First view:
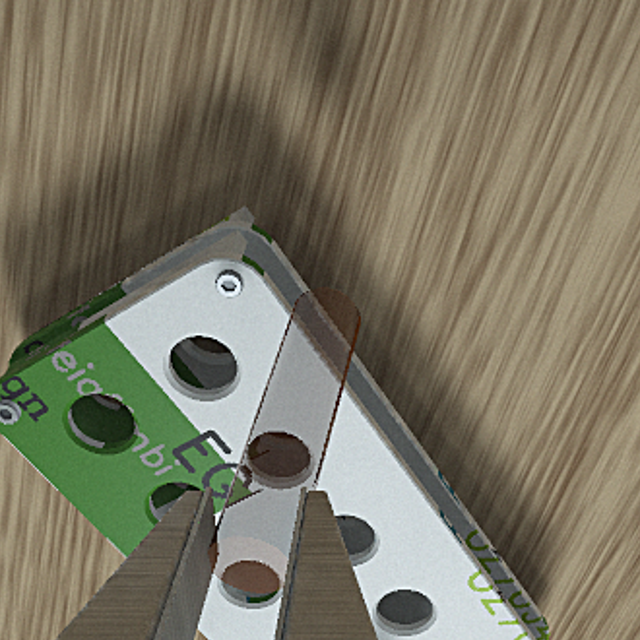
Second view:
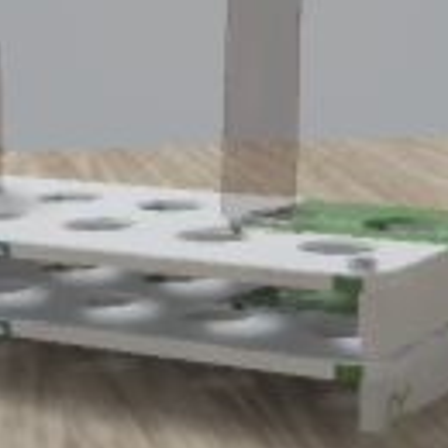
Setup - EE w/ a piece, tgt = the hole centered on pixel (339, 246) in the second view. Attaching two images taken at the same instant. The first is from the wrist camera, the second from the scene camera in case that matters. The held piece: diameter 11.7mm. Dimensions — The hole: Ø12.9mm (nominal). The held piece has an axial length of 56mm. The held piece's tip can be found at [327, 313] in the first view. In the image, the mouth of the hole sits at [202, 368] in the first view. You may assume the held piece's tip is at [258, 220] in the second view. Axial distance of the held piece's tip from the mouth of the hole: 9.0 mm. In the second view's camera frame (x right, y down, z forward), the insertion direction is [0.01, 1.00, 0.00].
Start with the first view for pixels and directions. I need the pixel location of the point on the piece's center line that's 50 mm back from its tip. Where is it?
[259, 533]

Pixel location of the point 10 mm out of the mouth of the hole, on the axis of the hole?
[193, 397]

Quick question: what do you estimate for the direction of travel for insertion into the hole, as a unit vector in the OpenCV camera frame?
[0.00, -0.59, 0.81]

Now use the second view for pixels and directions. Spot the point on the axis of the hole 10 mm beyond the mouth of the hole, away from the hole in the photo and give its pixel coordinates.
[338, 187]

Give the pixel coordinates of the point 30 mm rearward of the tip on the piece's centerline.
[263, 27]

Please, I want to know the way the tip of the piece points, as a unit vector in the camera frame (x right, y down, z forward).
[-0.03, 0.98, -0.20]

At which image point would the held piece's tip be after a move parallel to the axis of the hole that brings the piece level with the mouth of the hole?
[258, 278]

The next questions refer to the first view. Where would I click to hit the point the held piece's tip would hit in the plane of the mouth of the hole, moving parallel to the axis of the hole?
[331, 289]

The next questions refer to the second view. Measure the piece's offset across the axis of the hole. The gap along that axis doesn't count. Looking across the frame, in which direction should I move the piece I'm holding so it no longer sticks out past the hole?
To the right.

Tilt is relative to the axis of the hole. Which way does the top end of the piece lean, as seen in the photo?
Right

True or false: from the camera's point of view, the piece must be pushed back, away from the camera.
True

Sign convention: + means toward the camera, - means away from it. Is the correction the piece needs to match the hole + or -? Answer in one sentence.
The correction is -.

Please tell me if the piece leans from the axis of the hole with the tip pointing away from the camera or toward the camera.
toward

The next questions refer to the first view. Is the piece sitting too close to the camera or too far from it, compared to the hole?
Too close

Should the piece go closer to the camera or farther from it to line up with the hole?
Farther
